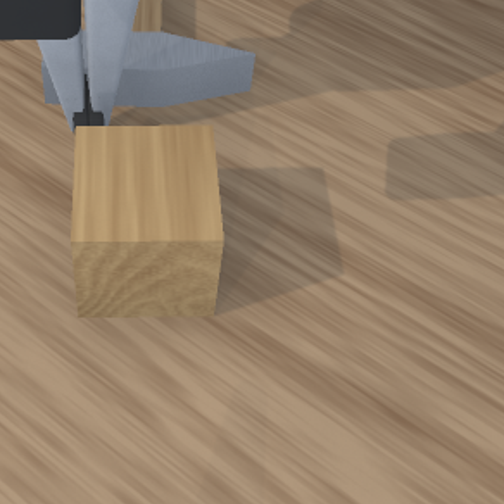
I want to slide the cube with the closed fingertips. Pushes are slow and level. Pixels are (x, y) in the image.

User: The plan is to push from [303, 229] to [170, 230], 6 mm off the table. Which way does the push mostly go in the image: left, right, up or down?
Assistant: left

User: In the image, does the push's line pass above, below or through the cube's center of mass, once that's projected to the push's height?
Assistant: Above it

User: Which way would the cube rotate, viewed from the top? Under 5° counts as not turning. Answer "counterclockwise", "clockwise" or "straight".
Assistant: counterclockwise
